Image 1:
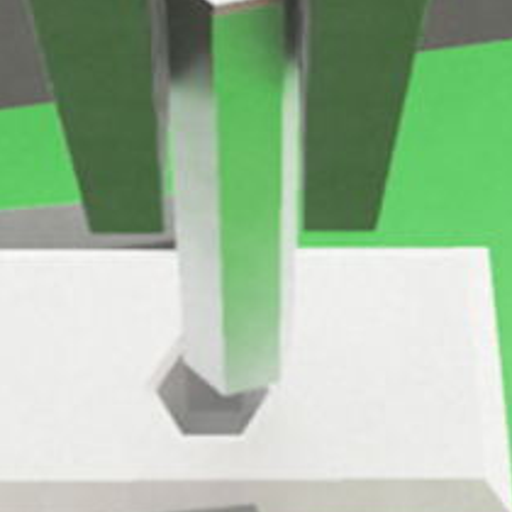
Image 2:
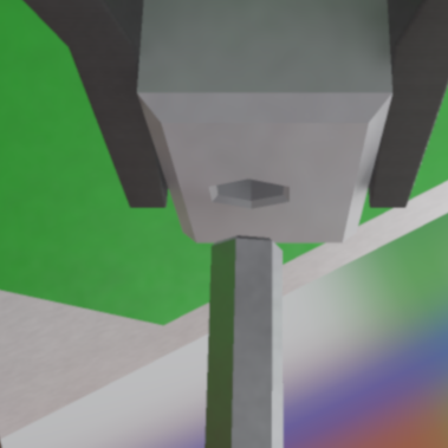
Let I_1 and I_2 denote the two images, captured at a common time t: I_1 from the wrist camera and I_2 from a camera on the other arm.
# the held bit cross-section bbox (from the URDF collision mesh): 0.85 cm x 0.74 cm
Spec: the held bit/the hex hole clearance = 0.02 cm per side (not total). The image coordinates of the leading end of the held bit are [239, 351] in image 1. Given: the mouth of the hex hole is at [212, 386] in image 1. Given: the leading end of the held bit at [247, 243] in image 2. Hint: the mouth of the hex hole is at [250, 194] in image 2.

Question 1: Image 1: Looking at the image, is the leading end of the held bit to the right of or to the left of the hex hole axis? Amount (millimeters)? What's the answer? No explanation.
right, 2.1 mm
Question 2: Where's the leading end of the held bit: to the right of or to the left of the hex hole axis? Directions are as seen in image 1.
right
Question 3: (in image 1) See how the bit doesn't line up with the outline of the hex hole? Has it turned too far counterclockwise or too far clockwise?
counterclockwise
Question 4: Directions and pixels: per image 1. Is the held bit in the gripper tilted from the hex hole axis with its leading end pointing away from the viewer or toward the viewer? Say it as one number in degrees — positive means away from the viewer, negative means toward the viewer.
0
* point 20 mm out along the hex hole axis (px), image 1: [206, 232]
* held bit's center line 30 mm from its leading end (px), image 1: [234, 91]
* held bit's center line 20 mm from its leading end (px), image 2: [244, 424]
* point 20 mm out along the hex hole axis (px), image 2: [247, 370]
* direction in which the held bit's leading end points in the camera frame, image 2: [0.00, -0.90, 0.43]
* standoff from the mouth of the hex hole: 5.4 mm
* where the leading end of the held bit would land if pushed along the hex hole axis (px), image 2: [248, 200]
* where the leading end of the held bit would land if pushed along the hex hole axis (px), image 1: [239, 389]
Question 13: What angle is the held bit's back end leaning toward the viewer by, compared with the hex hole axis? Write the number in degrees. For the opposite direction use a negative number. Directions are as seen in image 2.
0
